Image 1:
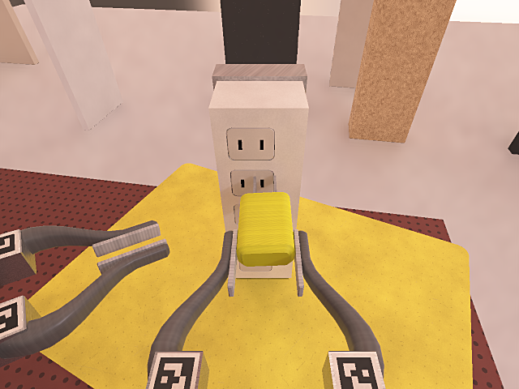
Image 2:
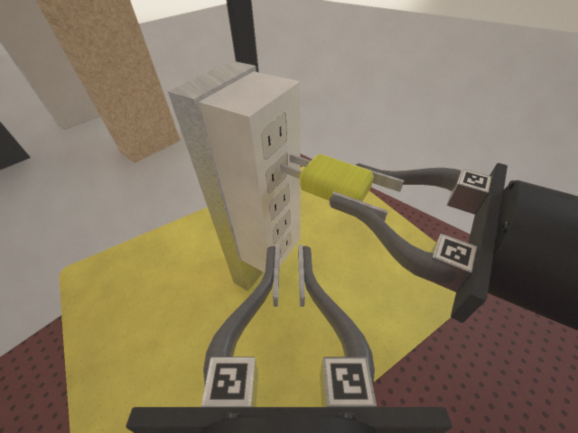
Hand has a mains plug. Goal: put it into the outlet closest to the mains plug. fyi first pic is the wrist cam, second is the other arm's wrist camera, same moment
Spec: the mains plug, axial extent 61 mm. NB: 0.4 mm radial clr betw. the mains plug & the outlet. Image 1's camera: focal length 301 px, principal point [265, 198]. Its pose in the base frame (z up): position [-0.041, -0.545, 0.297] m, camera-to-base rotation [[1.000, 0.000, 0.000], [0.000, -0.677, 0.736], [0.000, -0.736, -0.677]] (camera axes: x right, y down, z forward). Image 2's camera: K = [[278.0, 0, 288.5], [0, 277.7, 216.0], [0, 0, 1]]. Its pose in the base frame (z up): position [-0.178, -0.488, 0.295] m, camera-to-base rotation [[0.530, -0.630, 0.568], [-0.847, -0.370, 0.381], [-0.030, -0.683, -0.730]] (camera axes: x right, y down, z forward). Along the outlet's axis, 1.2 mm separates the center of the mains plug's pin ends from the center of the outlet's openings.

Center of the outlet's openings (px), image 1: [252, 183]
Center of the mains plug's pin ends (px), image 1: [265, 179]
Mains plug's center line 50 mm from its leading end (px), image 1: [265, 241]
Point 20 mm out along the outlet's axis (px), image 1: [251, 204]
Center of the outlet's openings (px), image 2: [277, 173]
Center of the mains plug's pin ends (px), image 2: [285, 162]
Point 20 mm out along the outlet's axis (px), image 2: [301, 182]
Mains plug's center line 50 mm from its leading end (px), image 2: [349, 185]
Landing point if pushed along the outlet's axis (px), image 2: [283, 161]
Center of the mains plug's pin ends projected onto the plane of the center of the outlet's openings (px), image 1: [265, 178]

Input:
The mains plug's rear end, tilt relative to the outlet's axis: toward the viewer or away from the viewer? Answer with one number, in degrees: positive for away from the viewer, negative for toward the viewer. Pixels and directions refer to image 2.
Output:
1

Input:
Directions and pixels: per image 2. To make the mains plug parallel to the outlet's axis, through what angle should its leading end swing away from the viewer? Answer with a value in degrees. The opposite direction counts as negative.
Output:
1

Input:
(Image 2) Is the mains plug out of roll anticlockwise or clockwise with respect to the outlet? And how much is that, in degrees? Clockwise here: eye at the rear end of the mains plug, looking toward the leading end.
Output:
Anticlockwise, 3 degrees

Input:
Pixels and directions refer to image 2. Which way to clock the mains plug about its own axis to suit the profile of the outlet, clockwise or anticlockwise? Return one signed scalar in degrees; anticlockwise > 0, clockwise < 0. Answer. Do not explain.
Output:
-3

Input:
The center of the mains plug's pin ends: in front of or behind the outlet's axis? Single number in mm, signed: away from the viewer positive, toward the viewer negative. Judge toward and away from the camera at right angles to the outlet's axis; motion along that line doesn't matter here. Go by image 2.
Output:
3

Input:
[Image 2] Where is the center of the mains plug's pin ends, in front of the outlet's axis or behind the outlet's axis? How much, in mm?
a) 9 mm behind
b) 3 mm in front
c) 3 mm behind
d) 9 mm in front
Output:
c

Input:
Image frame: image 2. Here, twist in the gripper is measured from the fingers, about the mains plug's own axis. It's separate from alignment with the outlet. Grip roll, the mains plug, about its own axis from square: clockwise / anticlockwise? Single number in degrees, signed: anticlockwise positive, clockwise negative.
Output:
3
